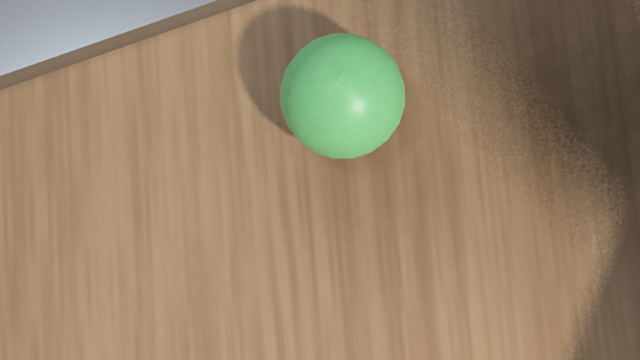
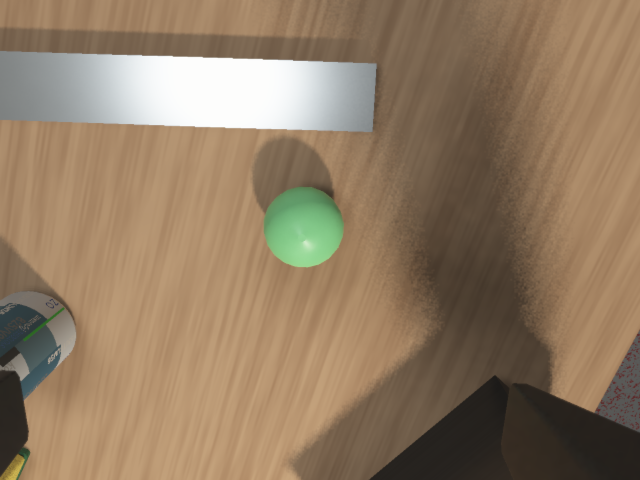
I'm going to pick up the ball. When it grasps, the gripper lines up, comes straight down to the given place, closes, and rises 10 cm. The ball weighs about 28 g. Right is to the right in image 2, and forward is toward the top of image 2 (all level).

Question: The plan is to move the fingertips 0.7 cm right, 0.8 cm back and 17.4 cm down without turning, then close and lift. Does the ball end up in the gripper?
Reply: Yes.
